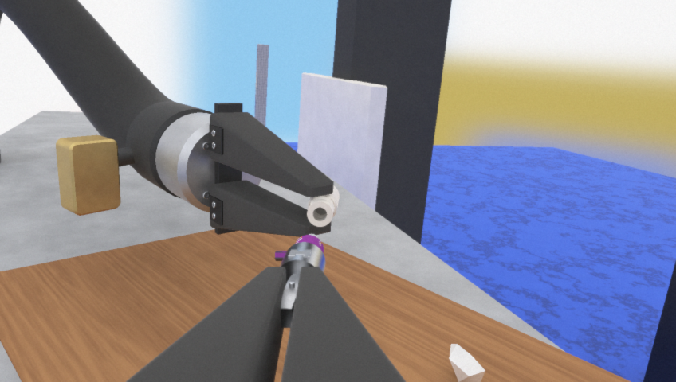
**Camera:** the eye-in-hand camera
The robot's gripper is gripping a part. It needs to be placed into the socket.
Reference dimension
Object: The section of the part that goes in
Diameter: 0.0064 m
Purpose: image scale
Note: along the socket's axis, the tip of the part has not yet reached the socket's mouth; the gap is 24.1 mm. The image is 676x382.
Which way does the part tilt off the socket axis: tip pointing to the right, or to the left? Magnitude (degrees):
0 degrees
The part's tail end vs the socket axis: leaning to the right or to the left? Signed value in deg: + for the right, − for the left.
0
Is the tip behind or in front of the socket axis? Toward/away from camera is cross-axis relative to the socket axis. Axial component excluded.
behind
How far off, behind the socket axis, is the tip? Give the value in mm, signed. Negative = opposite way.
7
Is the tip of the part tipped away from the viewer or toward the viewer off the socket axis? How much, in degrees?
0 degrees
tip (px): (311, 240)
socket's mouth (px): (319, 214)
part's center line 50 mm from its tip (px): (299, 278)
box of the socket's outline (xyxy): [312, 207, 326, 221]
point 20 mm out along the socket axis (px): (316, 224)
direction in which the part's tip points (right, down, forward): [0.04, -0.19, 0.98]
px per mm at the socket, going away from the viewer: 1.9
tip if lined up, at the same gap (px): (316, 226)
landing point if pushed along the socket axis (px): (316, 226)
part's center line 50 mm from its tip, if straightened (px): (299, 279)
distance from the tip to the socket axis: 7 mm
